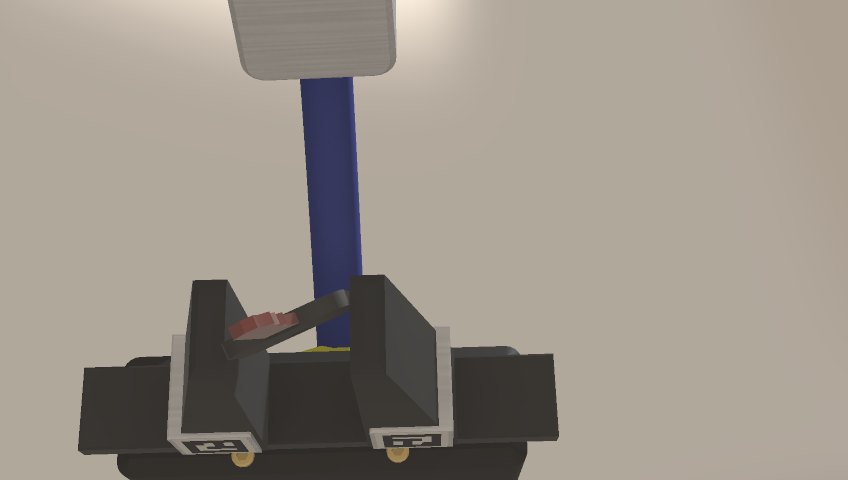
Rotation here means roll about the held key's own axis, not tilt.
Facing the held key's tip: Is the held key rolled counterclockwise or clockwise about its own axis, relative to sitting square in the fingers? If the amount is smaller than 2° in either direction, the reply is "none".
counterclockwise

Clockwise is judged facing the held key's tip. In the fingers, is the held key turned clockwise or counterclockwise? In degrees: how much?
23° counterclockwise

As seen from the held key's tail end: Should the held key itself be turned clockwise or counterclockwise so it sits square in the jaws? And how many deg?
23° counterclockwise

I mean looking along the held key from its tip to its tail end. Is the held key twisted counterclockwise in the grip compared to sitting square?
yes

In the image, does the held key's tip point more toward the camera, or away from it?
toward
